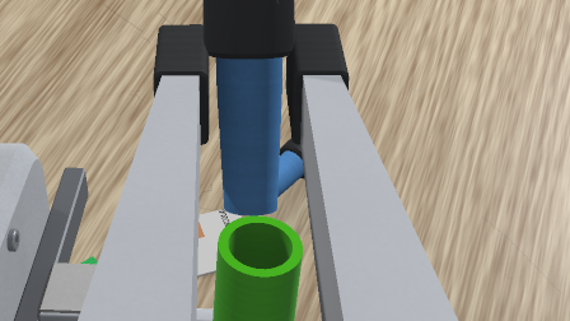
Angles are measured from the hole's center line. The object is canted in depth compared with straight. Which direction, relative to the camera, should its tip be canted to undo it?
Away from the camera

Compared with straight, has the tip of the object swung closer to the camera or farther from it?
closer

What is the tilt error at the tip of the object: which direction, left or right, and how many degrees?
Right, 6°

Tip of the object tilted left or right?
Right

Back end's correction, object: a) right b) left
a

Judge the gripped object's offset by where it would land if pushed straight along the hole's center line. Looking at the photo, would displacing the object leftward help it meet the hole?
No

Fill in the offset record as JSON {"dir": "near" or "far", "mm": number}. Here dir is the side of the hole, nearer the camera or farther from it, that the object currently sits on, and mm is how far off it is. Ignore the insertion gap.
{"dir": "near", "mm": 4.3}
